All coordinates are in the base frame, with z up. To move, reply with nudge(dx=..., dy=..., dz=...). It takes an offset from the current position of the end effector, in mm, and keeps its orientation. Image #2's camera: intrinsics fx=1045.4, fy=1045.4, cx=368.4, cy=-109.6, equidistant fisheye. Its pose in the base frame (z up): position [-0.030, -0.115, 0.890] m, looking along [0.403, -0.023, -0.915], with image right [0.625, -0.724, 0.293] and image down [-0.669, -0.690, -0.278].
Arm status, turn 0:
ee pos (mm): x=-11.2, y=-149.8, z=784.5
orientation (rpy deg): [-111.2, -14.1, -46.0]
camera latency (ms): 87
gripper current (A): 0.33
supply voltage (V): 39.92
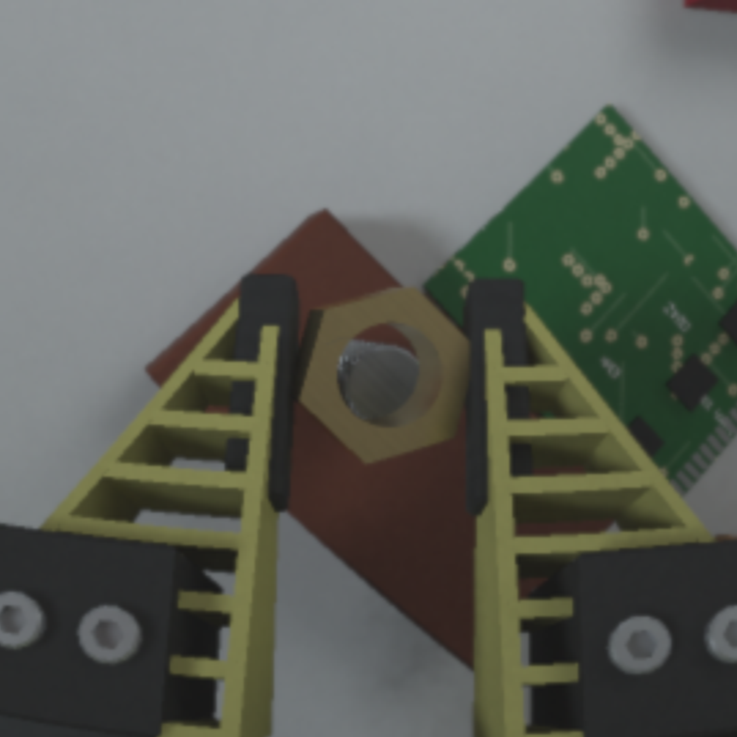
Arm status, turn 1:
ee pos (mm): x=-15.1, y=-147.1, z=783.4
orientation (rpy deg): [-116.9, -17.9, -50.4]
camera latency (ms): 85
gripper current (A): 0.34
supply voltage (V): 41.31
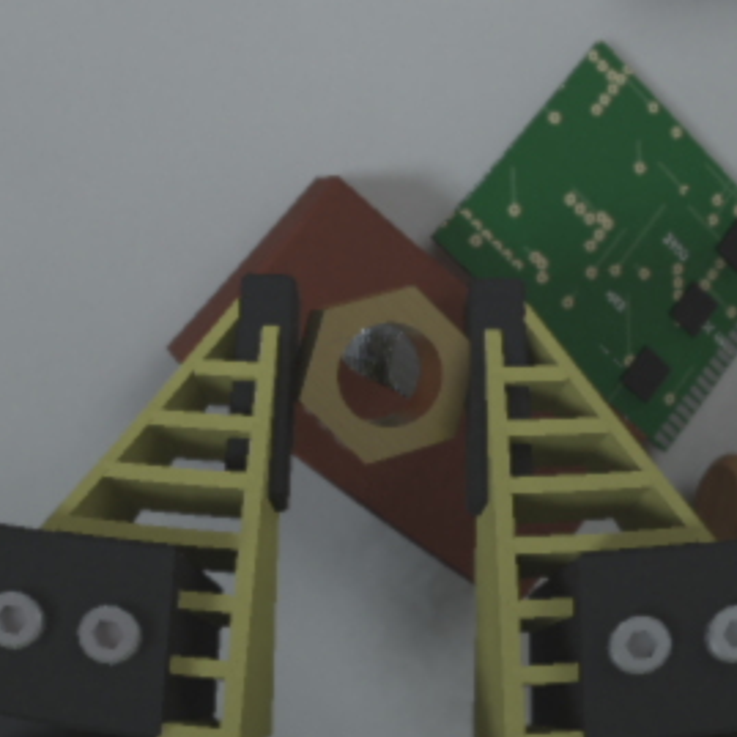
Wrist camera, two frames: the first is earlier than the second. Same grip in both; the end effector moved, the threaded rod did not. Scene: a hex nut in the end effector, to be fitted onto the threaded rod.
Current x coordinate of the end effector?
-15.1 mm

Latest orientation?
[-116.9, -17.9, -50.4]

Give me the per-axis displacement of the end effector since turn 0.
x=-3.9, y=2.7, z=-1.1

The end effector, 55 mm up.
nudge(dx=0.0, dy=0.0, dz=55.0)
